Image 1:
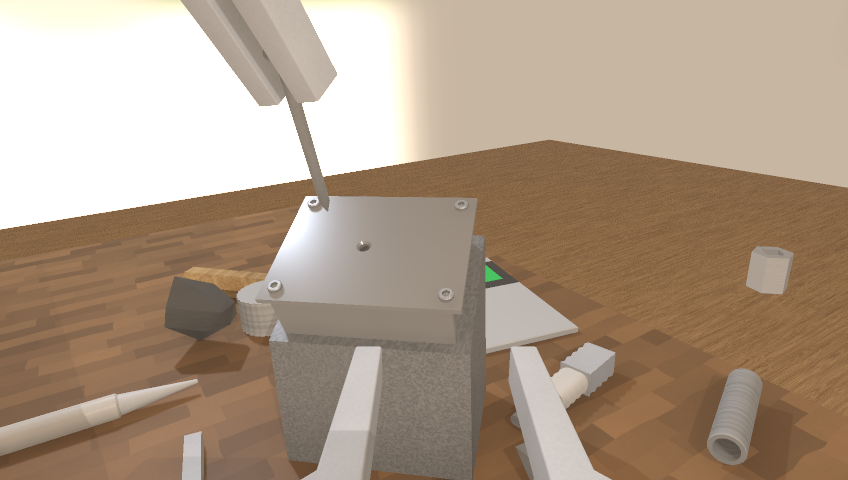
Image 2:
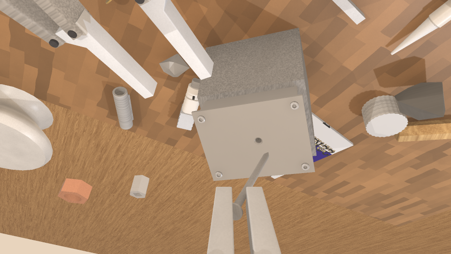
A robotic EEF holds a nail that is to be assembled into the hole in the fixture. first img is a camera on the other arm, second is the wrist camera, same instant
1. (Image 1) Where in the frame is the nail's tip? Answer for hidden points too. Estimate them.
(327, 210)
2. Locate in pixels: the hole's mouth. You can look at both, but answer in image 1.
(363, 246)
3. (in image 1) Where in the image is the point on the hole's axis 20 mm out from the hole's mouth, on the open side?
(352, 204)
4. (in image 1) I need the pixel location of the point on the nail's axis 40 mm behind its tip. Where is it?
(300, 123)
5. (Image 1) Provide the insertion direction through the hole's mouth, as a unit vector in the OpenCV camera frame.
[0.12, 0.71, 0.69]
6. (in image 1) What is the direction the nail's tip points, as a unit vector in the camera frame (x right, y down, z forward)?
[0.04, 0.57, 0.82]
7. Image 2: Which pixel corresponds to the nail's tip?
(268, 152)
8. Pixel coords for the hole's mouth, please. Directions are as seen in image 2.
(258, 141)
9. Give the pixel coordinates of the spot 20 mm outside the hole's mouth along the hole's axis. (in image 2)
(254, 158)
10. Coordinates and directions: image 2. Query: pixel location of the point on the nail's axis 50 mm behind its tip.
(243, 195)
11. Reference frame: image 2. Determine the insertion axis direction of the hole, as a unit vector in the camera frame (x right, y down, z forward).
[0.20, -0.46, 0.87]
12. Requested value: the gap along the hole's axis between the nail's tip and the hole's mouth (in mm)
19 mm
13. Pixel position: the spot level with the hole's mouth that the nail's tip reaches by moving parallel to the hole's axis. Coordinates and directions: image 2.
(270, 136)
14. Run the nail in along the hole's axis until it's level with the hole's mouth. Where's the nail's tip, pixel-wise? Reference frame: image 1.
(340, 249)
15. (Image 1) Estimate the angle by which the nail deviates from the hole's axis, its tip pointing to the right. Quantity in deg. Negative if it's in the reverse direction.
-1.1
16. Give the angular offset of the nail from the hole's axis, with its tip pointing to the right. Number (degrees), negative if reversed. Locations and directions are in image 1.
-1.1
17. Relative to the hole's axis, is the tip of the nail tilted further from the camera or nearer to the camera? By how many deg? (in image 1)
Further, 12.3°
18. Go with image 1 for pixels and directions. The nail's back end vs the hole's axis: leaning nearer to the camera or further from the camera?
Nearer
